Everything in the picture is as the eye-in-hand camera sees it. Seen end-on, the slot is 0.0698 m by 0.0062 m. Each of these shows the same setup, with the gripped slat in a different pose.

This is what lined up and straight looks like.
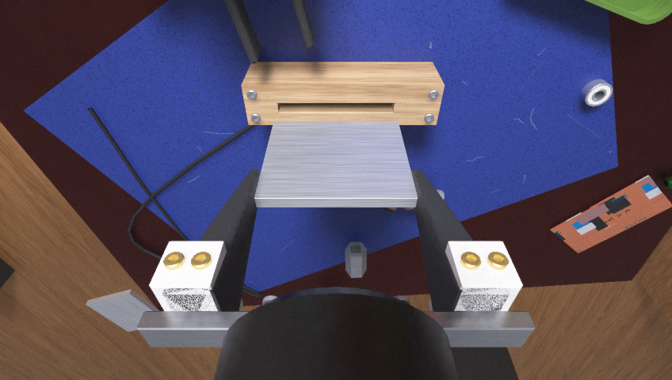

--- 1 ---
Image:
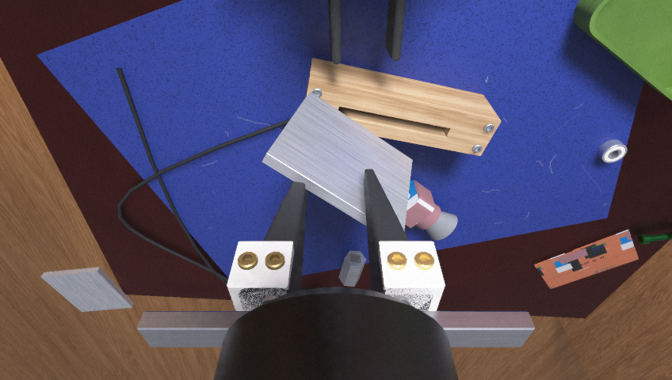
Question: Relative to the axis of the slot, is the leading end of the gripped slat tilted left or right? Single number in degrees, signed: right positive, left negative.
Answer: 12
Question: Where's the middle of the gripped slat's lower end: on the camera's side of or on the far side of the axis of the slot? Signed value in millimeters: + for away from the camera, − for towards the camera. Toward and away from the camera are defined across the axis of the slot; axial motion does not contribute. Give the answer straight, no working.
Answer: -9
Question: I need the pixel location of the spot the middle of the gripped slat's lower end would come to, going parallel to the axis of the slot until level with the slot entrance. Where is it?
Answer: [358, 115]

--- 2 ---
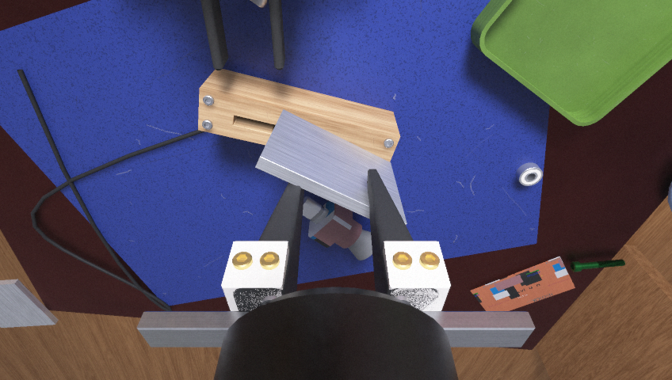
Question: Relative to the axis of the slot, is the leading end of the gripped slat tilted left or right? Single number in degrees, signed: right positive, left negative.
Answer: 2
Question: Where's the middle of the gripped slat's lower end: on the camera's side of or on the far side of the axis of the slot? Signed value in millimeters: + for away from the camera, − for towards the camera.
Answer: -4
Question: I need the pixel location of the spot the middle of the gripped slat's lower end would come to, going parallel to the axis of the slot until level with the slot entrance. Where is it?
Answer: [336, 133]

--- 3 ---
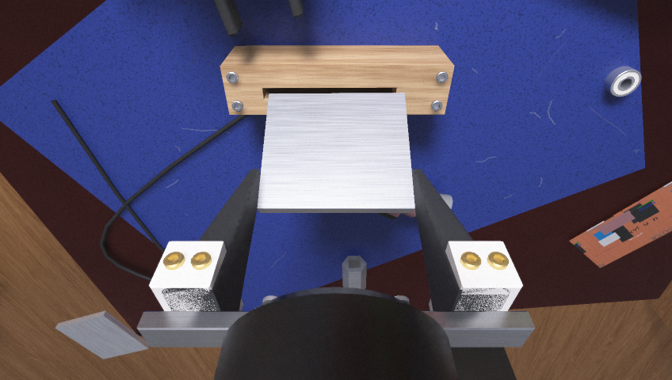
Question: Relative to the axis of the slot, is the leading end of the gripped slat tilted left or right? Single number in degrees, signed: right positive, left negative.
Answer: 0
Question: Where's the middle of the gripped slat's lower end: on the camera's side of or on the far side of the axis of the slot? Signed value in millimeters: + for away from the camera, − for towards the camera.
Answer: 0
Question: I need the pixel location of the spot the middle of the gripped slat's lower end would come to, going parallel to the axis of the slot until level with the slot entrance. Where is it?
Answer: [336, 93]

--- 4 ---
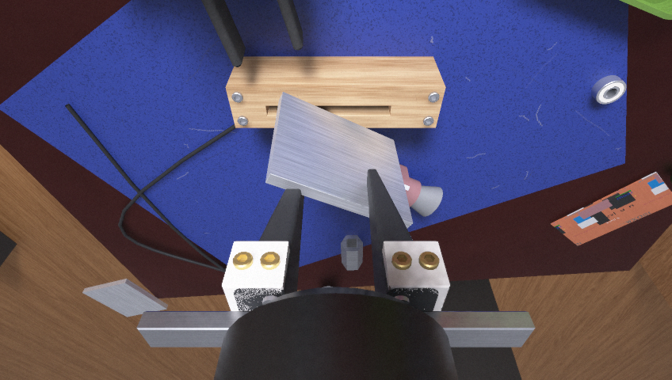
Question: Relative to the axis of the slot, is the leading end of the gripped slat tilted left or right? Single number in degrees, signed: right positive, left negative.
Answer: -1
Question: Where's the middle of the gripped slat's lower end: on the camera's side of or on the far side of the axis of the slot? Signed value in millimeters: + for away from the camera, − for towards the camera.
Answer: 2
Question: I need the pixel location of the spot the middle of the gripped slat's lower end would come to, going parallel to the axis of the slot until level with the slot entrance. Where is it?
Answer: [339, 114]

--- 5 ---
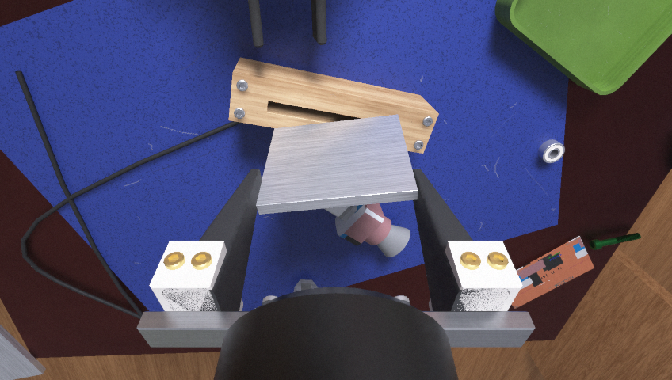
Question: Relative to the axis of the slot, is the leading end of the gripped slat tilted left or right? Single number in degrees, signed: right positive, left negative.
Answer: 8
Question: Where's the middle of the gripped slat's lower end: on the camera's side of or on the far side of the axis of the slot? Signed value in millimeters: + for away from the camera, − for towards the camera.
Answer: 3
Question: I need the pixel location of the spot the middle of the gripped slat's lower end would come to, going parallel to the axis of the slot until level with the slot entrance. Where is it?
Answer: [334, 122]
